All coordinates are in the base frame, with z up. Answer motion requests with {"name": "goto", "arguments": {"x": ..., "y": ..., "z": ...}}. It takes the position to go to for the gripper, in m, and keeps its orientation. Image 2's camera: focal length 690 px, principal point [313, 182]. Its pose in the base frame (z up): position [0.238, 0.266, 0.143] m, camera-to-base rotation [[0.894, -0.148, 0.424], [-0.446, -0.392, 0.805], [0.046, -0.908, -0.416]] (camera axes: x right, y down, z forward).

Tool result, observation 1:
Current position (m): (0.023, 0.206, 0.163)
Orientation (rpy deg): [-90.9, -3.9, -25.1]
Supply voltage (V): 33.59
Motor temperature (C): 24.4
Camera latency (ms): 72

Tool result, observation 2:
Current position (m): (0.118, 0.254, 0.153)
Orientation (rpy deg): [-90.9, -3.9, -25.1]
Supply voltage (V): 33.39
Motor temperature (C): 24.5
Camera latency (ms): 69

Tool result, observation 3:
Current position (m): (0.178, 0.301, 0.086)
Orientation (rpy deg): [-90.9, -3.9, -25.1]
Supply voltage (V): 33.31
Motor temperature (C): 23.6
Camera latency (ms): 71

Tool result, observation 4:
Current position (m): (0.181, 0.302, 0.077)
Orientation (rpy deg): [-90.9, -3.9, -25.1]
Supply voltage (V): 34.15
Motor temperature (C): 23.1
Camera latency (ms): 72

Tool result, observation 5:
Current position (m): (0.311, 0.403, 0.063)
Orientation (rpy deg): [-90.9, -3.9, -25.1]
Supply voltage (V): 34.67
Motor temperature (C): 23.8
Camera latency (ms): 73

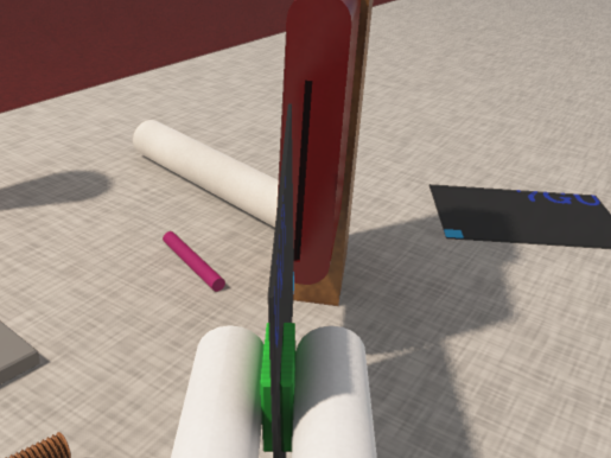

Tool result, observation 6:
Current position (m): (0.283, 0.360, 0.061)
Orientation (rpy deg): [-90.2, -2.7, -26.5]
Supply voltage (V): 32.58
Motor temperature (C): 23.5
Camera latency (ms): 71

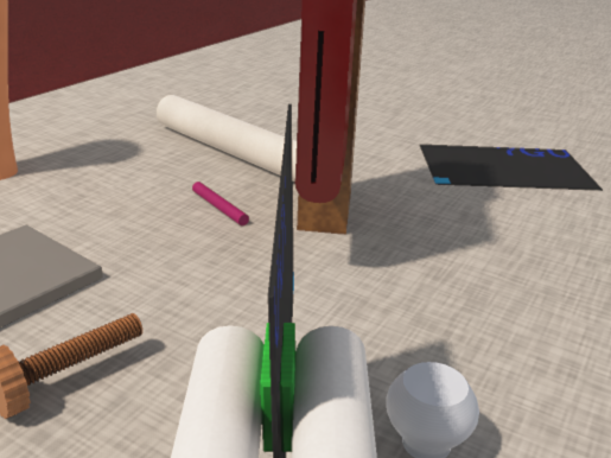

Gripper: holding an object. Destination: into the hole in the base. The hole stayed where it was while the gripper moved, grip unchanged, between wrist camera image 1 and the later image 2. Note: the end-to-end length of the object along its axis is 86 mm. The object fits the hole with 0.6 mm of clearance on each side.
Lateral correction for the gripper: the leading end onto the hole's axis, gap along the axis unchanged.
{"name": "goto", "arguments": {"x": 0.284, "y": 0.360, "z": 0.066}}
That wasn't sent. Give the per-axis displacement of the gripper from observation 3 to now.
(0.105, 0.059, -0.025)
